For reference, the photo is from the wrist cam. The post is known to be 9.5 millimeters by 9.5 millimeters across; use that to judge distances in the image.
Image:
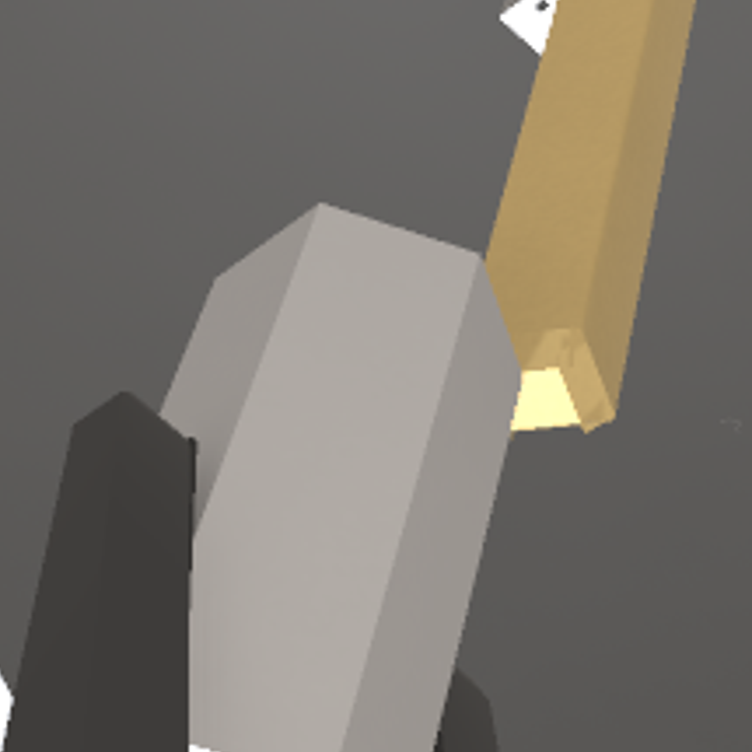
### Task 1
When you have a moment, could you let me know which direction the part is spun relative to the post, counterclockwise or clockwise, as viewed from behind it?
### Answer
Clockwise
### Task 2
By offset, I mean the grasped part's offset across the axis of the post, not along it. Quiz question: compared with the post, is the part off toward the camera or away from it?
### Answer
Toward it
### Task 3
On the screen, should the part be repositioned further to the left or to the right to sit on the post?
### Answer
It should be repositioned further to the right.
